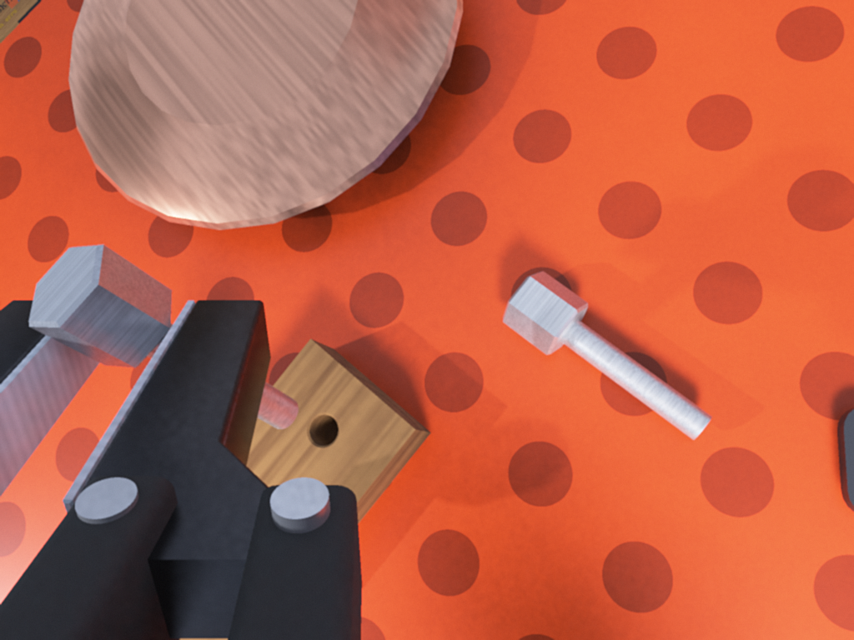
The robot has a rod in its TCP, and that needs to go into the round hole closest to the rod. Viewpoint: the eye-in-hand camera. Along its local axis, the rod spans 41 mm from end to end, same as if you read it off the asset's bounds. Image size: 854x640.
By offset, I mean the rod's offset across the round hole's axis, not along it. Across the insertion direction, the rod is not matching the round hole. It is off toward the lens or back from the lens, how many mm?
Toward the lens, 2.8 mm.
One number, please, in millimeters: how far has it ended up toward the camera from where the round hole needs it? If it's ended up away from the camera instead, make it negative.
+2.8 mm
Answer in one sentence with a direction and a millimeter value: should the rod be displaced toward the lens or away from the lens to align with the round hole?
It should be displaced 2.8 mm away from the lens.
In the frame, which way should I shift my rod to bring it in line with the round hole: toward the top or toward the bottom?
bottom
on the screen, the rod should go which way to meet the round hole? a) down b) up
a
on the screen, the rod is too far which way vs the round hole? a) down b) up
b
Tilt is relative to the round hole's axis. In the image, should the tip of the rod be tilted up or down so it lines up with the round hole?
up
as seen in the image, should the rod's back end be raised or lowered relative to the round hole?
it should be lowered.
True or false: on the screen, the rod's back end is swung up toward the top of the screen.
True
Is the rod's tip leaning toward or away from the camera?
It's leaning toward the camera.
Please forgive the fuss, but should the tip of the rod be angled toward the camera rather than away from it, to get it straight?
No
